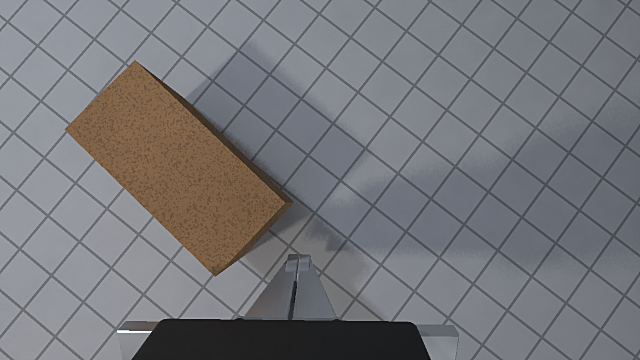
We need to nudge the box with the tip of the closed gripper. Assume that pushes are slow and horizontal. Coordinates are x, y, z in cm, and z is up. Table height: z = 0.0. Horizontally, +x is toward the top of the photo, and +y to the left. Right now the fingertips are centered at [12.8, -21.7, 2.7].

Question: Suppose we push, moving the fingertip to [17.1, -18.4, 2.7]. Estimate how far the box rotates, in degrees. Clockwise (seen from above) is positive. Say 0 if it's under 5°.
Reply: -8

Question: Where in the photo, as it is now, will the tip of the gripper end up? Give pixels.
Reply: [241, 189]

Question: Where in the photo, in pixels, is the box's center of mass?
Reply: [197, 171]

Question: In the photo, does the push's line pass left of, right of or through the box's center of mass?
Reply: Right of it

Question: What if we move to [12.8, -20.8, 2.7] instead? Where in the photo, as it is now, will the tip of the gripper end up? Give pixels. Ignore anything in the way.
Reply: [283, 266]

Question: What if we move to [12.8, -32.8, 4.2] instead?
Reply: [518, 272]

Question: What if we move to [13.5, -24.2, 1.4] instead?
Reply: [343, 249]
